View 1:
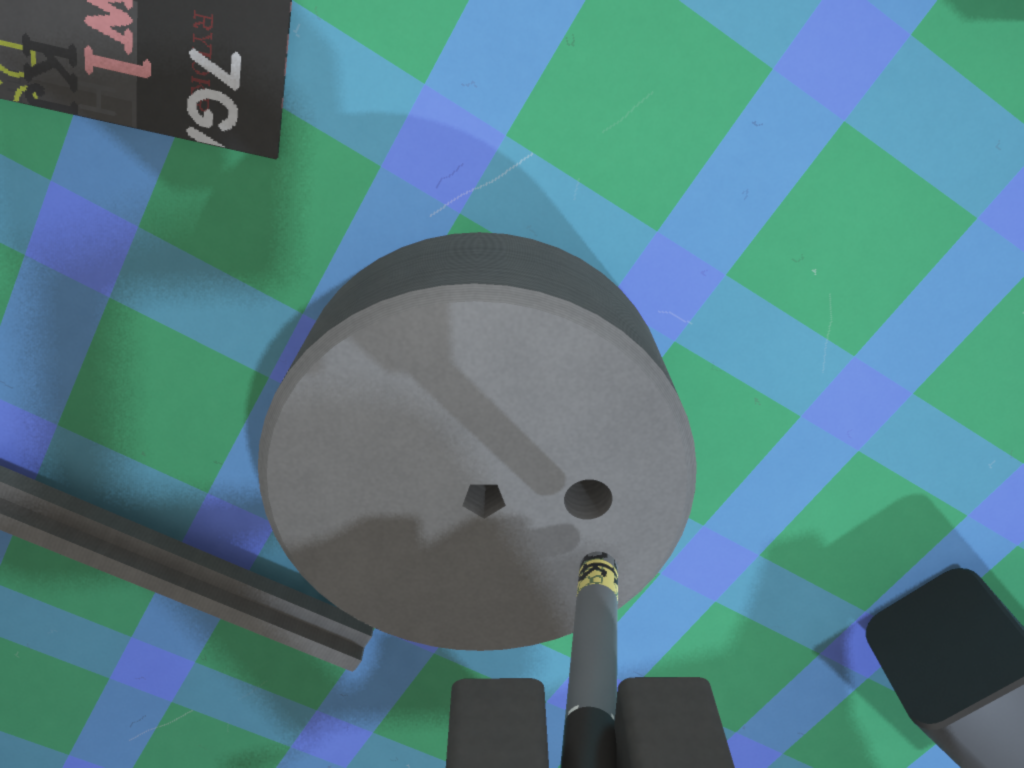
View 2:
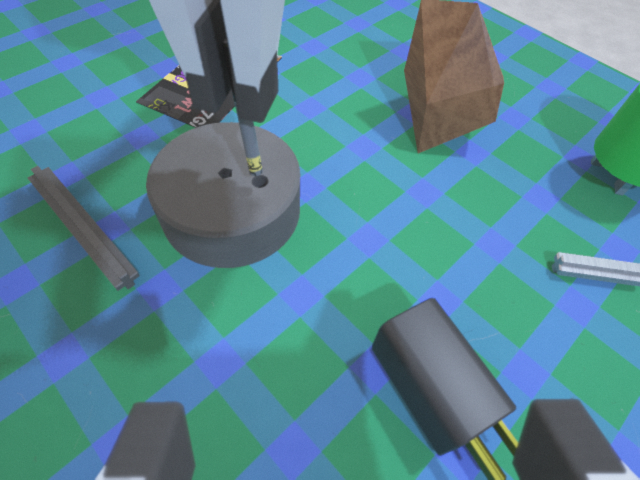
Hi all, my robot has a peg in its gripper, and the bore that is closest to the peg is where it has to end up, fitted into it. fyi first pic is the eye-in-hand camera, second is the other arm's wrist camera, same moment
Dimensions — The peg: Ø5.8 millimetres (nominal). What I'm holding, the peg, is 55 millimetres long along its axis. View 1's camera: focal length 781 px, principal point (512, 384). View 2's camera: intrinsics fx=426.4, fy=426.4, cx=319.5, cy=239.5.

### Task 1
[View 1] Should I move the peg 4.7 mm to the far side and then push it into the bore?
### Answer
No. That move goes the wrong way. Swing the peg's rear end 6° right and 11° to the far side, pivoting on its tip. Shift the peg 4.7 mm to the near side. Then slide it straight in.
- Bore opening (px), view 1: (588, 499)
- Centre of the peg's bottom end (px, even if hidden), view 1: (598, 566)
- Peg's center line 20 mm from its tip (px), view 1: (594, 648)
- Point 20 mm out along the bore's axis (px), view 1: (602, 584)
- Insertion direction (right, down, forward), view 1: [-0.01, -0.45, 0.89]
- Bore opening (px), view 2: (260, 181)
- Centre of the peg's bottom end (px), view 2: (256, 172)
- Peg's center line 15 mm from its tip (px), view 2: (250, 143)
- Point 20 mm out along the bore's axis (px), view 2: (256, 149)
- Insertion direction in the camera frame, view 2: [-0.04, 0.55, 0.84]
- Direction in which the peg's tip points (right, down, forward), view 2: [0.05, 0.69, 0.72]
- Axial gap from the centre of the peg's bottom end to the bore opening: 10.9 mm
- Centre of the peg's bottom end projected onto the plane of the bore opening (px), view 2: (258, 189)
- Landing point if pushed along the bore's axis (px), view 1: (591, 522)
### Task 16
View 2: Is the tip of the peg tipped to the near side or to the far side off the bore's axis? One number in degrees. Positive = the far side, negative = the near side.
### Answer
-12
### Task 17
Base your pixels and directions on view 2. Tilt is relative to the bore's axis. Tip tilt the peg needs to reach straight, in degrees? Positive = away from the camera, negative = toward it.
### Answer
+12°
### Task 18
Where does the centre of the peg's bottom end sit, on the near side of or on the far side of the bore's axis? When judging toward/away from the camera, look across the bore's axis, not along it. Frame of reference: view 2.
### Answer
Near side
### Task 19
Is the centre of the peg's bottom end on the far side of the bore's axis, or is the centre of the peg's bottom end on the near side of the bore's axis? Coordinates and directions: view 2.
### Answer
Near side
